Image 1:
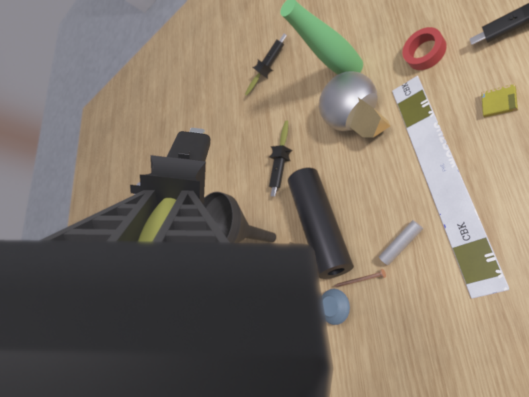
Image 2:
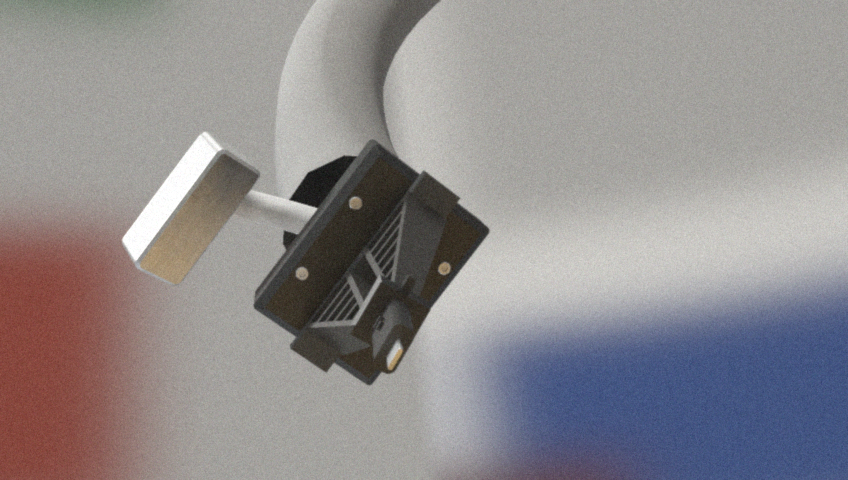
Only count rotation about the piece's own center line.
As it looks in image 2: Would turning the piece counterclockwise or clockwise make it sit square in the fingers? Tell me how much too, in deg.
7° clockwise

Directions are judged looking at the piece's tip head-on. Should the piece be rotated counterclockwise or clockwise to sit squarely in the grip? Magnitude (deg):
7° clockwise
